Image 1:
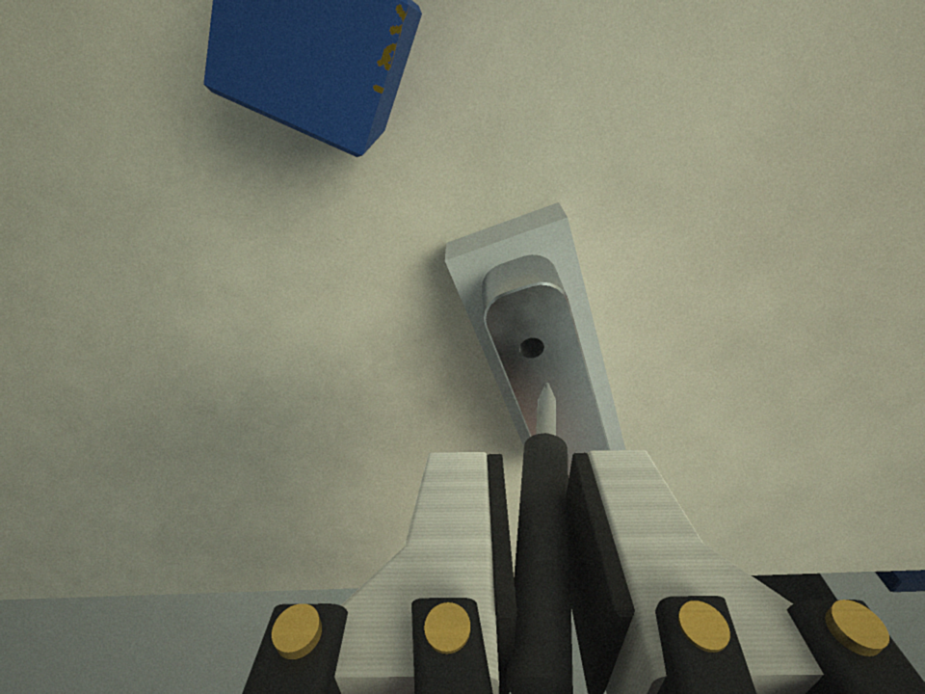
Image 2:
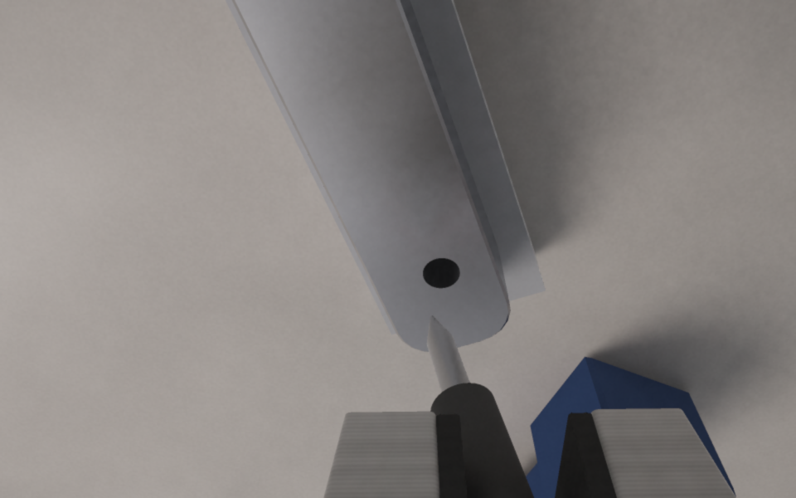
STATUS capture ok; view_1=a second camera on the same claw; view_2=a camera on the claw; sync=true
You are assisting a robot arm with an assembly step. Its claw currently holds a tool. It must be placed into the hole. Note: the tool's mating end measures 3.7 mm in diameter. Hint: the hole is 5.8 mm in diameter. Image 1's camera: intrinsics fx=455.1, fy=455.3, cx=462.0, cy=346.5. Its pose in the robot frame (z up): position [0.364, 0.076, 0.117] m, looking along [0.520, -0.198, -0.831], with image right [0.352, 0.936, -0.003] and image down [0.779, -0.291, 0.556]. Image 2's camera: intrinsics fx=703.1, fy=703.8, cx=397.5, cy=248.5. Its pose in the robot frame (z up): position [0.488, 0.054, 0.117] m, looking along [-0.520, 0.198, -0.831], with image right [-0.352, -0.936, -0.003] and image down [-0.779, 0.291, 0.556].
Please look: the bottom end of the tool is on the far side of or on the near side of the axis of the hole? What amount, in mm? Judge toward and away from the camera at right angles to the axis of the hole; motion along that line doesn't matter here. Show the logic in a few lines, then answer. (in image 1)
Image 1: tip at (547, 383), hole at (531, 348)
Image 2: tip at (432, 317), hole at (441, 273)
Let g be the gap along the axis, d the offset away from image 1's camera, and s the offset to the right in image 1
s ≈ 1.6 mm
In image 1 it looks 8.1 mm out along the axis: 0.57 g + 0.82 d - 0.01 s = 8.1
In image 2 it looks 6.0 mm out along the axis: 0.59 g - 0.8 d + 0.14 s = 6.0
Solving: g = 11.9 mm, d = 1.6 mm
Answer: far side, 1.6 mm
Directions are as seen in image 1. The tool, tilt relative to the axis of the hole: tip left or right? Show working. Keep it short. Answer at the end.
Tip at (547, 383)
50 mm back along its center line: (540, 637)
If it were straight, that would be at (608, 635)
The difference has a component of 67.8 px left
At about 8.01 px/mm, that's 67.8 / 8.01 = 8.5 mm
Its back end leans asin(8.5 / 50) = 10° that way, so its tip points right
Answer: right
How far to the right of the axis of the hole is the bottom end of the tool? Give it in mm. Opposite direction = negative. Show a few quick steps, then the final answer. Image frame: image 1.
Tip at (547, 383), hole at (531, 348)
Gap along the axis ≈ 12.0 mm
Pushed straight in, it lands at (539, 351)
Its miss has a component of 6.7 px right
Scale that way ≈ 4.28 px/mm
Offset = 6.7 / 4.28 = 1.6 mm
Answer: 1.6
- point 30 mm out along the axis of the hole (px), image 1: (552, 440)
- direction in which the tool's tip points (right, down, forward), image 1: [0.17, -0.59, 0.79]
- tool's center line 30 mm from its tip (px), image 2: (489, 486)
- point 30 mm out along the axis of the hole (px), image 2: (453, 419)
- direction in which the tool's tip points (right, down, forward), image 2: [-0.16, -0.51, 0.85]
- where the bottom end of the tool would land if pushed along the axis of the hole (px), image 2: (429, 267)
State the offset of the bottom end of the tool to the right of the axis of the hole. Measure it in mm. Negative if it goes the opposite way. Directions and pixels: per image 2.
-1.8
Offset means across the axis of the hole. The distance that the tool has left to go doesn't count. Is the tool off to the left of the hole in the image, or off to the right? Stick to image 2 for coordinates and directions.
It's off to the left.
